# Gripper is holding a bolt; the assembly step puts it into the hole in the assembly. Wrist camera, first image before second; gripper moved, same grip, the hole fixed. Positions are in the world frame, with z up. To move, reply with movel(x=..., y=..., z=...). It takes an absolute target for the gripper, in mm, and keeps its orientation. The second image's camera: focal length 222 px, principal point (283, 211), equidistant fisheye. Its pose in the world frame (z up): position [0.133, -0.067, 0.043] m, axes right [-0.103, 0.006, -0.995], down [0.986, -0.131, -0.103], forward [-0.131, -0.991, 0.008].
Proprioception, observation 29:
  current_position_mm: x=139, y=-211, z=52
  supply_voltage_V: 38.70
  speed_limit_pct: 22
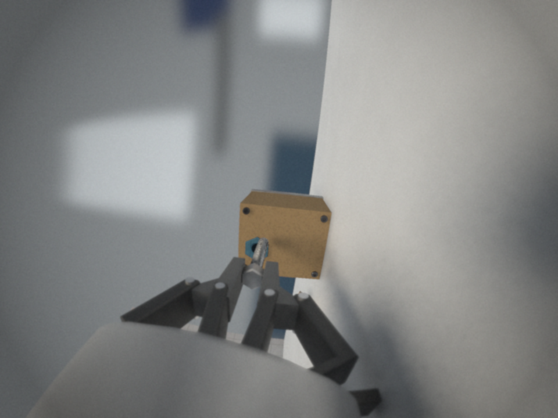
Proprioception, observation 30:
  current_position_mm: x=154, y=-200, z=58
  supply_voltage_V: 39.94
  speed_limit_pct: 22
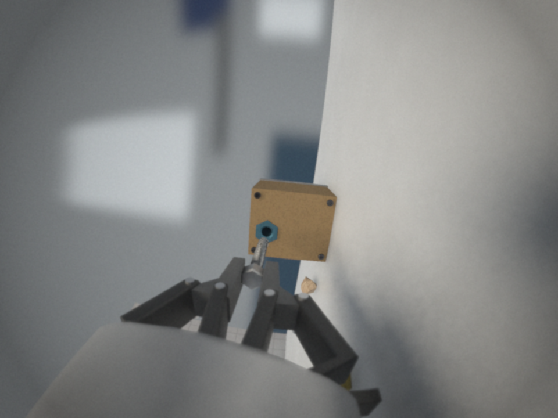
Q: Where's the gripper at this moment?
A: x=154, y=-200, z=58

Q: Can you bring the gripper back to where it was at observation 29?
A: movel(x=139, y=-211, z=52)

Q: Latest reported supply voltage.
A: 39.94 V

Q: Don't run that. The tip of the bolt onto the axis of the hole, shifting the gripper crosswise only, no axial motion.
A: movel(x=154, y=-200, z=58)
